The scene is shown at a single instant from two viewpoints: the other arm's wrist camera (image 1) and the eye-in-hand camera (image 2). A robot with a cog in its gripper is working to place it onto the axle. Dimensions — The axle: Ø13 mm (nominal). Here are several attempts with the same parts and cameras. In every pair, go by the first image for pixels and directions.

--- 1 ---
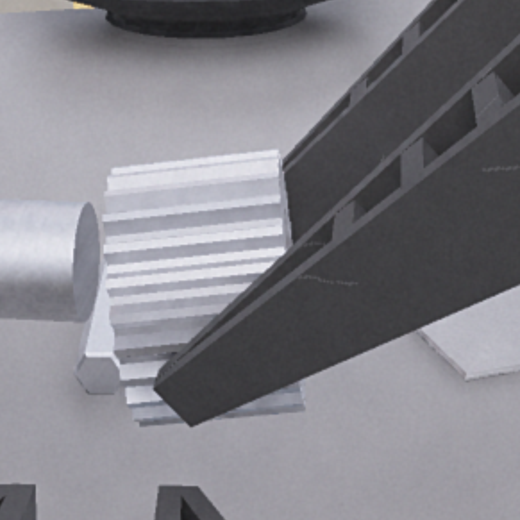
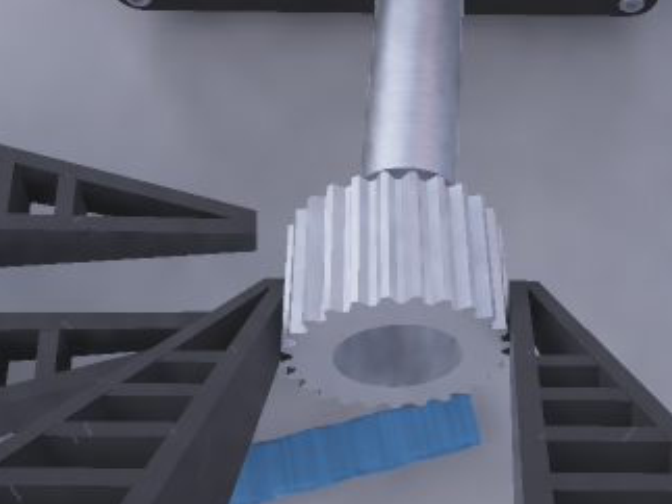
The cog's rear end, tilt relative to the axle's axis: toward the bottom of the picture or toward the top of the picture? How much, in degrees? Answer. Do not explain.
up, 8°
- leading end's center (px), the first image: (130, 297)
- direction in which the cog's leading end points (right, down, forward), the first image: [-0.99, 0.10, 0.09]

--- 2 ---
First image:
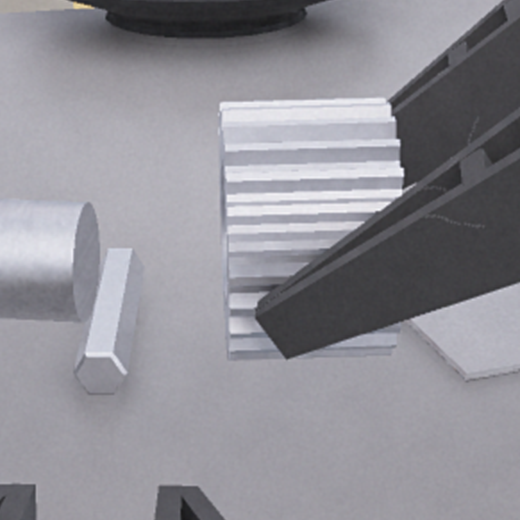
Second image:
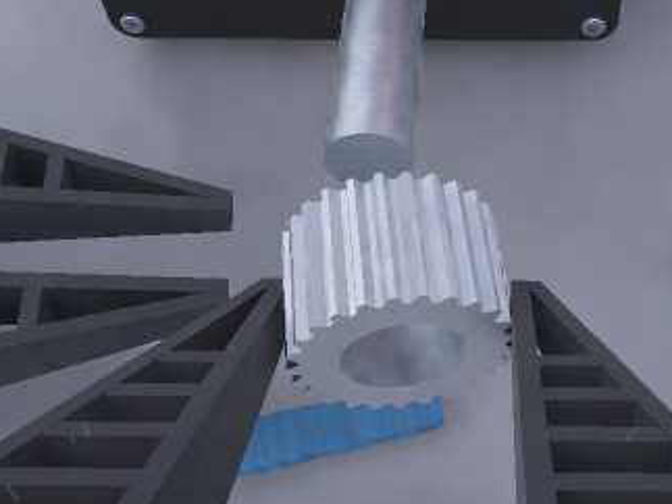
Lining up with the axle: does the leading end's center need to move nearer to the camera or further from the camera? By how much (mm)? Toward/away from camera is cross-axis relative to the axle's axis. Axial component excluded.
nearer, 3.0 mm
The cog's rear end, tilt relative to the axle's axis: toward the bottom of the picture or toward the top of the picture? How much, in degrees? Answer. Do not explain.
up, 4°
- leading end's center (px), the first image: (224, 232)
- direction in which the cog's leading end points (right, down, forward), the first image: [-1.00, 0.03, -0.03]

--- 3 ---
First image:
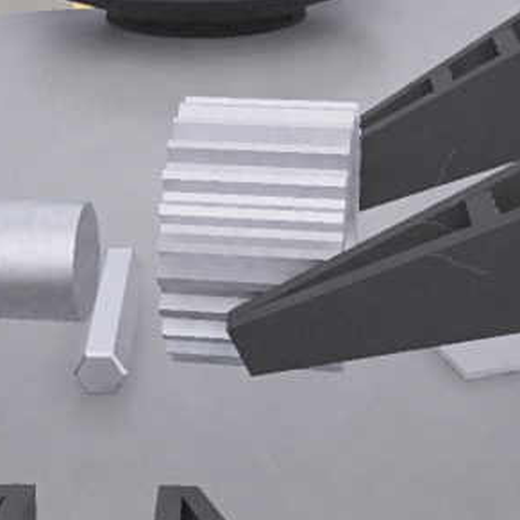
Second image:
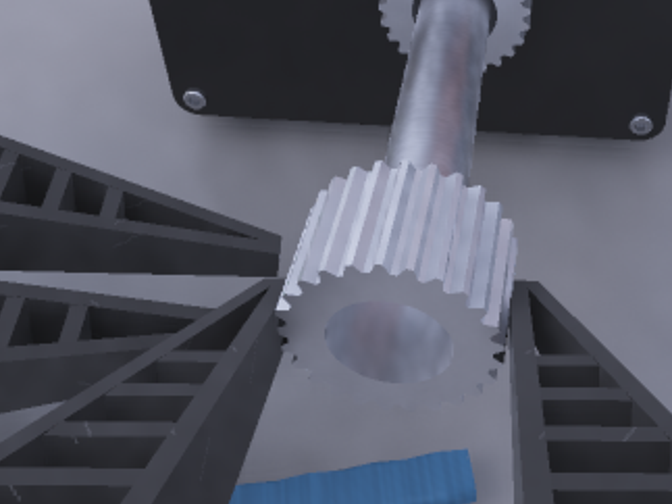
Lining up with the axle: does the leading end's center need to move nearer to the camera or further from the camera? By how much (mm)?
further, 1.2 mm
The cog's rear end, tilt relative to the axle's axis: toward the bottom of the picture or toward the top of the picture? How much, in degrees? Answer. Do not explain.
down, 1°
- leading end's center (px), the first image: (184, 230)
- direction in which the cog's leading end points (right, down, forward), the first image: [-0.99, -0.06, 0.15]

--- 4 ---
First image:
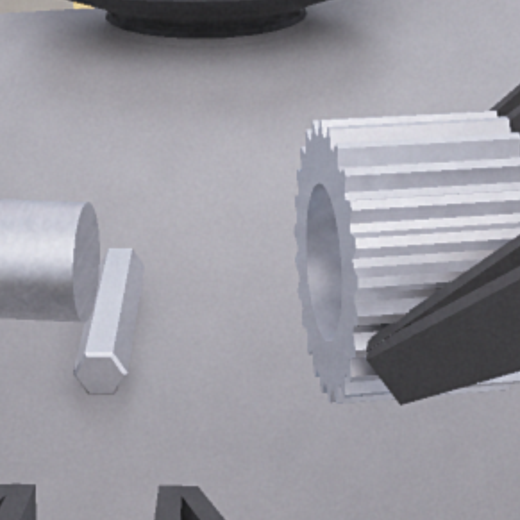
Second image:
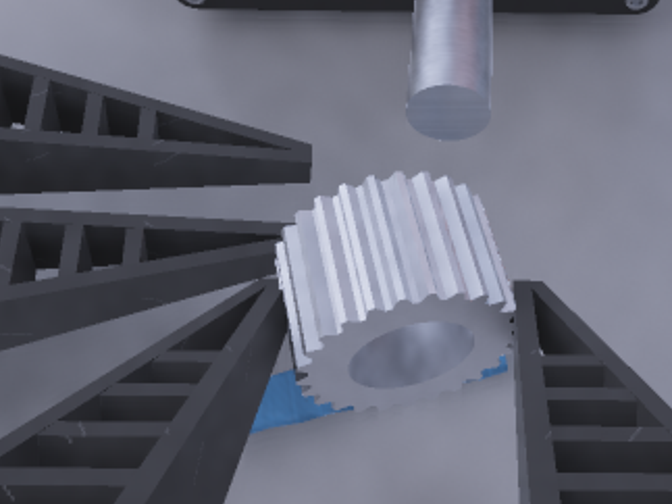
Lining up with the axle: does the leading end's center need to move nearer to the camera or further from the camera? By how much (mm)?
further, 8.9 mm
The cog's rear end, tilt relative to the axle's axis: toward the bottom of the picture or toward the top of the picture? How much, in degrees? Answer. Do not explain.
up, 6°
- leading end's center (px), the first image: (322, 262)
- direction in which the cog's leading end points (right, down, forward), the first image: [-0.99, 0.07, -0.13]
